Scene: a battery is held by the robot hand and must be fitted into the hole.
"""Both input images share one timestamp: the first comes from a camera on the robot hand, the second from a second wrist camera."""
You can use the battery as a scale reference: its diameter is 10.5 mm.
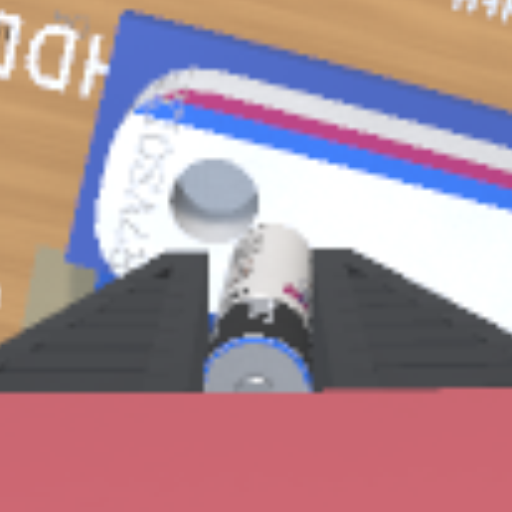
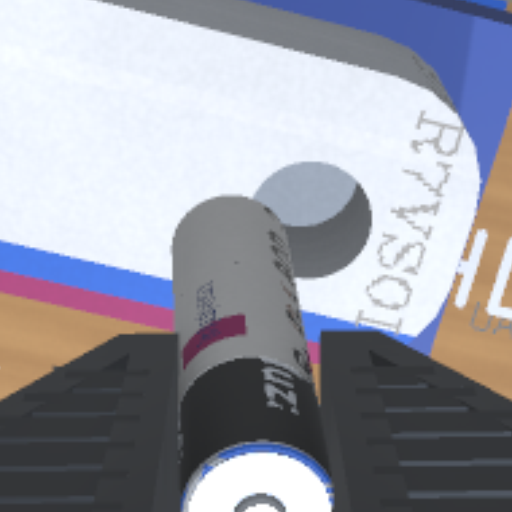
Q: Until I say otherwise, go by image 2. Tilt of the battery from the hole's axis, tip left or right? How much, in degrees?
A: 1° left
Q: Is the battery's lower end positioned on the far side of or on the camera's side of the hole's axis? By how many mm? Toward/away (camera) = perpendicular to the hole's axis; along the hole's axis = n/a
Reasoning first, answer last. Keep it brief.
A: Image 2: tip at (229, 247), hole at (309, 221)
Image 1: tip at (272, 262), hole at (214, 201)
Let g be the gap along the axis, d the offset away from image 2's camera, and s the offset to the right in image 2
s ≈ -7.8 mm
In image 2 it looks 1.1 mm out along the axis: 0.34 g + 0.94 d + 0.06 s = 1.1
In image 1 it looks 6.2 mm out along the axis: 0.28 g - 0.91 d + 0.29 s = 6.2
Solving: g = 16.4 mm, d = -4.3 mm
So: 4.3 mm to the camera's side
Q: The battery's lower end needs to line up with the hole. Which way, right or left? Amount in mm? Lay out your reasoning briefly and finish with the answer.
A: Tip at (229, 247), hole at (309, 221)
Gap along the axis ≈ 16.1 mm
Pushed straight in, it lands at (227, 190)
Its miss has a component of 78.7 px left
Scale that way ≈ 10.05 px/mm
Offset = 78.7 / 10.05 = 7.8 mm
So: 7.8 mm right
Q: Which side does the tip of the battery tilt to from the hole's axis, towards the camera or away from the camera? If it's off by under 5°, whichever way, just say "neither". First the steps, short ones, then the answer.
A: If it were straight, the battery would be seen about 21° from end-on
It's seen about 24° from end-on
Its back end leans 24 - 21 = 3° away from the camera, so its tip points towards the camera
So: neither
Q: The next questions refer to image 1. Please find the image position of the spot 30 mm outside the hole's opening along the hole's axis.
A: (200, 273)
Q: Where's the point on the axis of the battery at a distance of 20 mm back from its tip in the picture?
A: (265, 311)
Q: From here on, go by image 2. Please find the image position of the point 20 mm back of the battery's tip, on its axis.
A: (241, 349)
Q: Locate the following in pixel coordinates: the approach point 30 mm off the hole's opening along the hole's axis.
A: (331, 342)
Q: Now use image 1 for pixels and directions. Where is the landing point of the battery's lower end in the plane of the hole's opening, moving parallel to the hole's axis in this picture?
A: (273, 224)
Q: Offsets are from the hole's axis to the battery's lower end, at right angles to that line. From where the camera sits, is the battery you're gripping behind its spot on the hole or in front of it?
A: Behind
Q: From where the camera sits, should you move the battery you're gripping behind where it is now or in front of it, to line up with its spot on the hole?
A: In front
